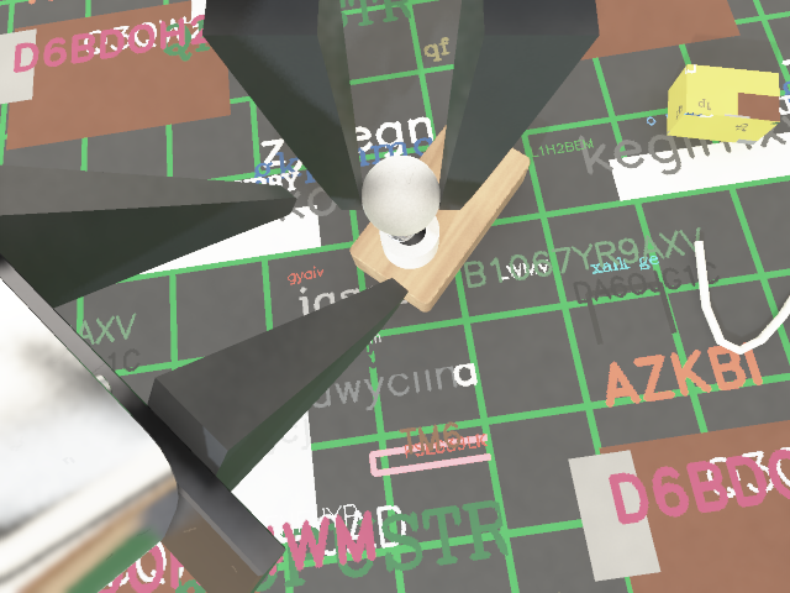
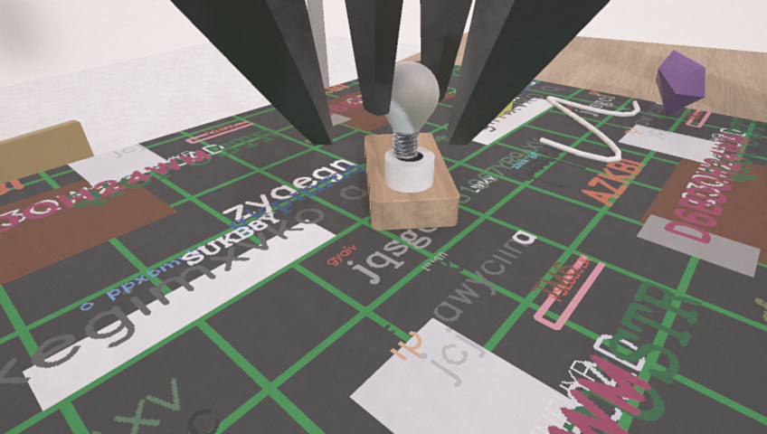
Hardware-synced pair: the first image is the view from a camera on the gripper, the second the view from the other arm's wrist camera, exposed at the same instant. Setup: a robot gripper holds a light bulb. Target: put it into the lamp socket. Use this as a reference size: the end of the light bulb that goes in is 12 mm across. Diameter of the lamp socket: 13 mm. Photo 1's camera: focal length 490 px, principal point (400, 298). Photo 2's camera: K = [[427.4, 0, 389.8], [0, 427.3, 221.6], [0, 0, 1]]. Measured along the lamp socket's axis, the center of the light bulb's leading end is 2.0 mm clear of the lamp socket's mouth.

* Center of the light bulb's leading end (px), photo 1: (400, 228)
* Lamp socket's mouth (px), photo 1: (409, 229)
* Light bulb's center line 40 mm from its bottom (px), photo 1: (400, 177)
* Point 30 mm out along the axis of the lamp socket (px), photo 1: (406, 194)
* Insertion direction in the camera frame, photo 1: [0.05, 0.25, 0.97]
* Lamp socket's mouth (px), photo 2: (409, 156)
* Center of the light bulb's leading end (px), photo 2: (404, 153)
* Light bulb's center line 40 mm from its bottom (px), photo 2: (410, 62)
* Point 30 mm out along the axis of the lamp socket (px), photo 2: (411, 91)
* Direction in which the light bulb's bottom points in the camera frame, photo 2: [-0.04, 0.85, 0.53]
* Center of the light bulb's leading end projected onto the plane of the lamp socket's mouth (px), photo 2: (404, 157)
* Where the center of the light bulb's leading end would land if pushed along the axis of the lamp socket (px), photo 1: (401, 230)

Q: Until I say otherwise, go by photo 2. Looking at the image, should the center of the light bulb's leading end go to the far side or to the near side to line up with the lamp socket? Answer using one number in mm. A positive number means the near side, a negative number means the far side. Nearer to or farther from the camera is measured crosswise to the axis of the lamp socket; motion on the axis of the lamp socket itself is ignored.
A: -2.2

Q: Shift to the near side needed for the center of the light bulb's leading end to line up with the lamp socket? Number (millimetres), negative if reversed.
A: -2.2

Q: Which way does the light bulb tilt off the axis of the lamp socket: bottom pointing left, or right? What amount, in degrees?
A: Left, 2°

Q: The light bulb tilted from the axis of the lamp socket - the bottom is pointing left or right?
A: Left

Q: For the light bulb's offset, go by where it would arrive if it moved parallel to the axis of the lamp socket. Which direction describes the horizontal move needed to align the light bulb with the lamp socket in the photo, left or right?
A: Right

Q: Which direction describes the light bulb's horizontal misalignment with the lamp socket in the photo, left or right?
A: Left
